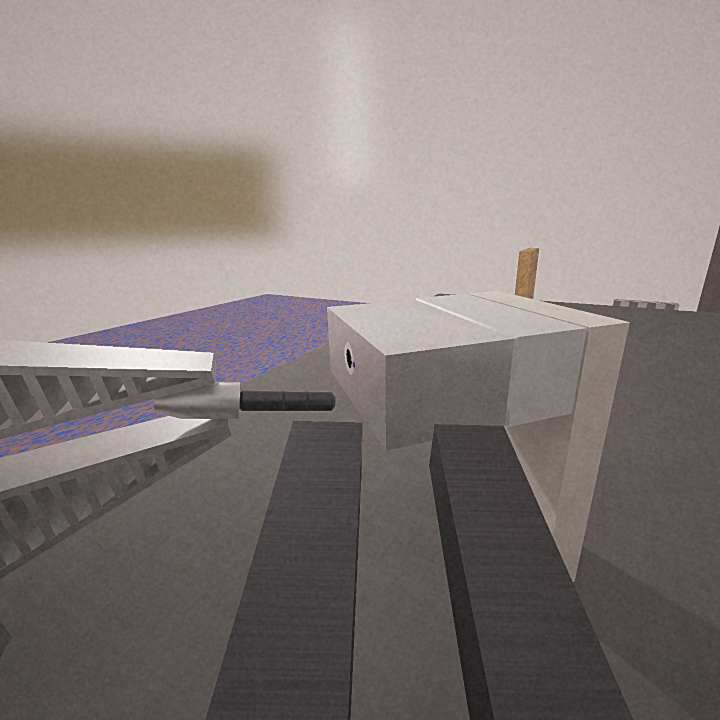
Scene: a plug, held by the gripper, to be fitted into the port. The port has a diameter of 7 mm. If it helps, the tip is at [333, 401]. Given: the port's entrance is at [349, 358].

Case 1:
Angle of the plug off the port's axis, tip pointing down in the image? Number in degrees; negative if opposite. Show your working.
Tip at [333, 401]
50 mm back along its center line: [165, 400]
If it were straight, that would be at [168, 428]
The difference has a component of 28.7 px up in the image
At about 3.45 px/mm, that's 28.7 / 3.45 = 8.3 mm
Its back end leans asin(8.3 / 50) = 10° that way, so its tip points down in the image
So: +10
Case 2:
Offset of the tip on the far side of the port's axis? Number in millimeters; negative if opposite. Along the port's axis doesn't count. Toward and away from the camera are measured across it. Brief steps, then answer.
Tip at [333, 401], port at [349, 358]
Gap along the axis ≈ 8.2 mm
Pushed straight in, it lands at [357, 397]
Its miss has a component of 2.4 px closer to the camera
Scale that way ≈ 0.73 px/mm
Offset = 2.4 / 0.73 = 3.3 mm
So: -3.3
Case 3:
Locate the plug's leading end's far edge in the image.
[332, 401]
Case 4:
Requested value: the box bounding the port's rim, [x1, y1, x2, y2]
[346, 348, 351, 368]
